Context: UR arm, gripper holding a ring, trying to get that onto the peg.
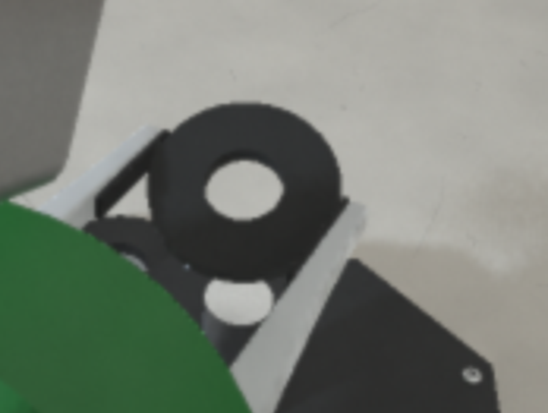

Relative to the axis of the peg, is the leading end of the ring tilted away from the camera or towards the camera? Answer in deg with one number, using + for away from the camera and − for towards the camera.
18

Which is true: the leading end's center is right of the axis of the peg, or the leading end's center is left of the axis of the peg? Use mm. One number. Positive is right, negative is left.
-1.0

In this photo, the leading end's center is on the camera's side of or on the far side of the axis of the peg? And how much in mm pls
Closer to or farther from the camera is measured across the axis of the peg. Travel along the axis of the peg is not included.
0.5 mm to the far side

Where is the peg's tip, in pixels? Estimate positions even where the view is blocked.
x=239, y=298

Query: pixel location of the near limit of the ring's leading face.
x=238, y=284

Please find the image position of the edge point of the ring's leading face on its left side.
x=149, y=189

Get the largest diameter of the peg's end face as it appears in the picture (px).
68

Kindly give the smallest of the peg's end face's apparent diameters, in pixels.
51

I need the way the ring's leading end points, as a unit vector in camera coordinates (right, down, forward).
[0.08, 0.59, 0.81]

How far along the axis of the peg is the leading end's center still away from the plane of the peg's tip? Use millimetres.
32.1 mm

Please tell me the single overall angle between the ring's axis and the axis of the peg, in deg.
19
